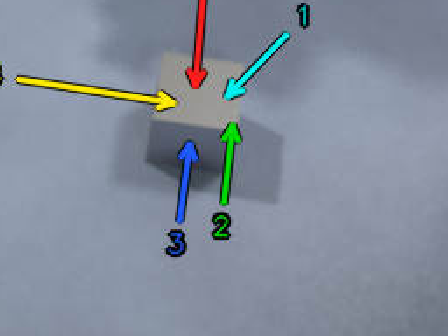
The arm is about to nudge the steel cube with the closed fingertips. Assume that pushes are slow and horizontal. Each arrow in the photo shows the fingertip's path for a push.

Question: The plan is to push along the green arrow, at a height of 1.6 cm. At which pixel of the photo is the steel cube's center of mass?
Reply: (193, 114)

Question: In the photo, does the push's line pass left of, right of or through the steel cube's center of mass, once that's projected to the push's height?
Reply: Right of it

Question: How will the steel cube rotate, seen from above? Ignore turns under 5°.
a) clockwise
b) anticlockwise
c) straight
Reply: b
